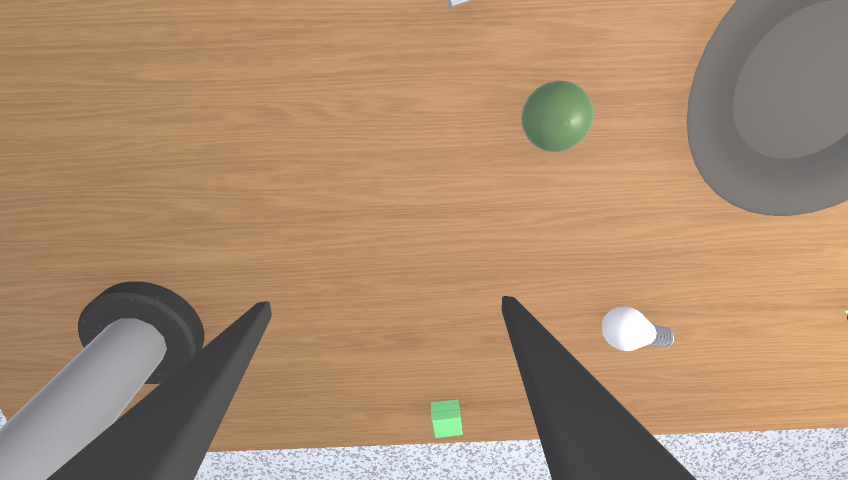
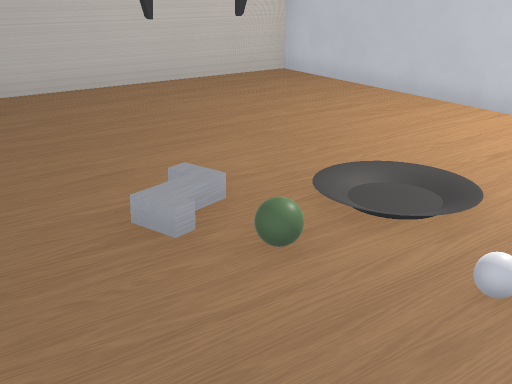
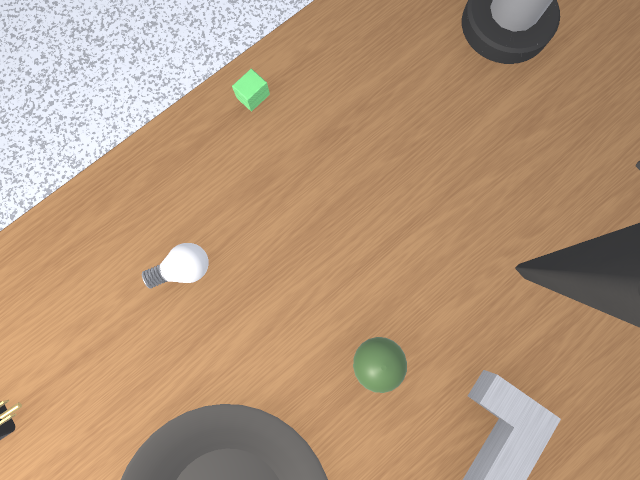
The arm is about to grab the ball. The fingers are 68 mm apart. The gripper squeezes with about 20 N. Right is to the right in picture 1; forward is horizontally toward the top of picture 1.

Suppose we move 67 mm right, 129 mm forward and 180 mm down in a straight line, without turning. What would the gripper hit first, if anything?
The Z-shaped steel block
